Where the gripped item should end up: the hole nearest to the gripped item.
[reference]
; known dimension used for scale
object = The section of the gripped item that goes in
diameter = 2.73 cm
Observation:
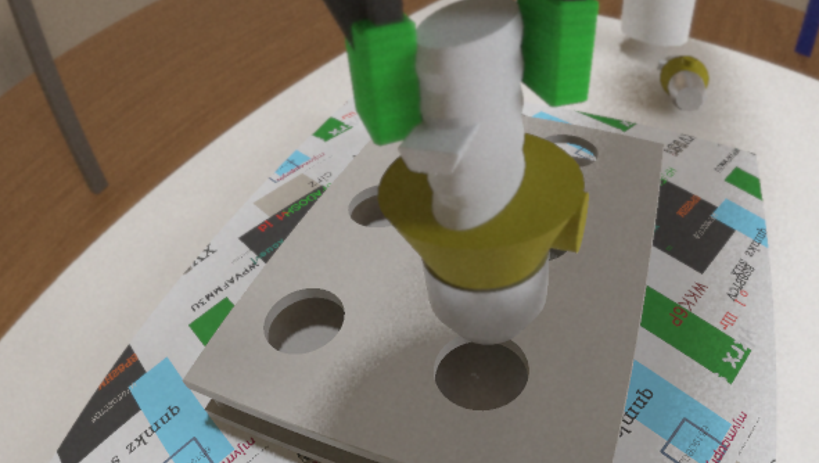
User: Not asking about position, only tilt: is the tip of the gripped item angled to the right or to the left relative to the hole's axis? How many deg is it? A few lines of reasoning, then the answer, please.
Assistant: Tip at (489, 311)
50 mm back along its center line: (476, 127)
If it were straight, that would be at (490, 128)
The difference has a component of 14.1 px to the left
At about 5.69 px/mm, that's 14.1 / 5.69 = 2.5 mm
Its top leans asin(2.5 / 50) = 3° that way, so its tip points to the right
Final answer: right, 3 deg

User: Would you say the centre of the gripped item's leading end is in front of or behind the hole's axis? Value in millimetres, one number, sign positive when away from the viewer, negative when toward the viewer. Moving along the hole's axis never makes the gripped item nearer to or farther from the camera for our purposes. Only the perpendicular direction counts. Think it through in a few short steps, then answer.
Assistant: Tip at (489, 311), hole at (481, 369)
Gap along the axis ≈ 30.4 mm
Pushed straight in, it lands at (488, 380)
Its miss has a component of 11.8 px toward the viewer
Scale that way ≈ 2.89 px/mm
Offset = 11.8 / 2.89 = 4.1 mm
Final answer: -4.1
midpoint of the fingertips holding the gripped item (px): (472, 102)
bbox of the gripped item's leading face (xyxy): [448, 282, 529, 344]
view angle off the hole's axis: 34 deg
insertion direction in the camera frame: [0.00, 0.62, 0.78]
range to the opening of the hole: 15.5 cm
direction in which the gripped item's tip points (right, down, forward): [0.05, 0.63, 0.78]
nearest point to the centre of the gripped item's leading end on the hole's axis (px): (480, 299)
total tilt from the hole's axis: 3 deg
